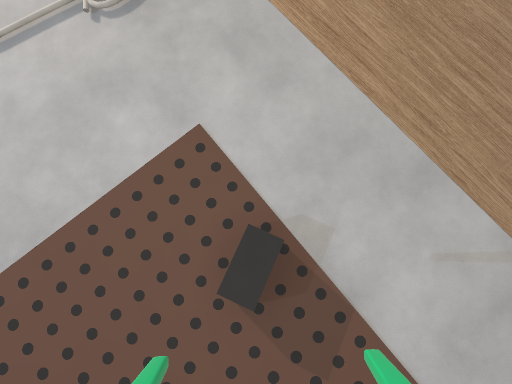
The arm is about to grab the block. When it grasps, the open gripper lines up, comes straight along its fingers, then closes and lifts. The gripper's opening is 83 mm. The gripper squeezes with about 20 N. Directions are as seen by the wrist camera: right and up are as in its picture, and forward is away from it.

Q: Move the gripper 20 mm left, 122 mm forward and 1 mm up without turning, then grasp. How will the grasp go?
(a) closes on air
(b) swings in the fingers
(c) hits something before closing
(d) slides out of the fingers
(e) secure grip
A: e

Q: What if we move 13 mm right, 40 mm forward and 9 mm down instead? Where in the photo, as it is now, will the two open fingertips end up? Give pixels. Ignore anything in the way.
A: (213, 338) and (363, 333)

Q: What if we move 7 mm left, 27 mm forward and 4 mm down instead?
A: (170, 340) and (332, 335)

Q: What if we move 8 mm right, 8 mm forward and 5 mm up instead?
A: (191, 341) and (376, 335)

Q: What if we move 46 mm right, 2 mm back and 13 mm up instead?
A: (276, 333) and (475, 327)
